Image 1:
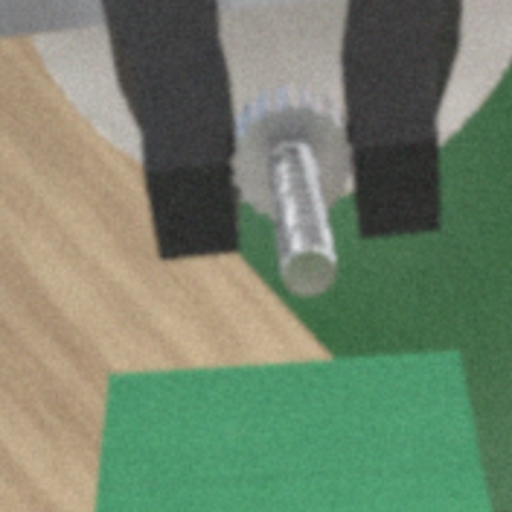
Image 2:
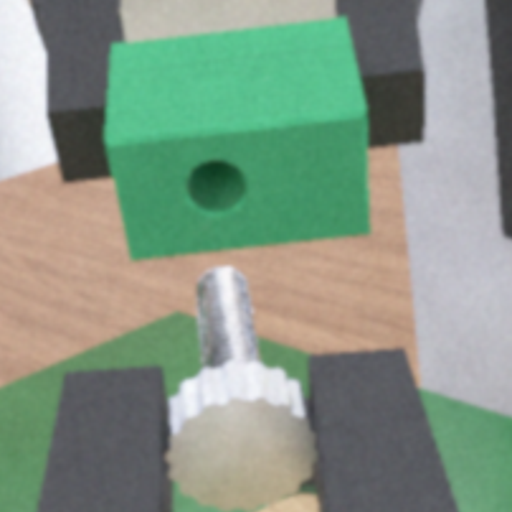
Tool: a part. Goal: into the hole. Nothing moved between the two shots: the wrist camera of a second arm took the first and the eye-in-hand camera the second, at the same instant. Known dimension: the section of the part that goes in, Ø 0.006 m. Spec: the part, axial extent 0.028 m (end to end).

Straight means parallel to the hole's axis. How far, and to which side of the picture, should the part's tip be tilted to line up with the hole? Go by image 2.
2° to the right
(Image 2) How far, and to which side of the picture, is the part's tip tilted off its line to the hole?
2° to the left
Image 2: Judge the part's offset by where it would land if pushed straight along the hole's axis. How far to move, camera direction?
2.5 mm away from the camera.
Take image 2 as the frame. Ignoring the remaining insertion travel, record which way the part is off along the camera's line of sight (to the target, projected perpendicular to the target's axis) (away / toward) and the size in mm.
Toward, 2.5 mm
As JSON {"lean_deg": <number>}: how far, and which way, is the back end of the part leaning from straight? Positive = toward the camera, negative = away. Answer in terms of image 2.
{"lean_deg": 2}
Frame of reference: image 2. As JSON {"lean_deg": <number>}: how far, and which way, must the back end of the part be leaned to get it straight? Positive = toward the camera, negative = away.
{"lean_deg": -2}
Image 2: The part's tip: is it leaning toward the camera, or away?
away
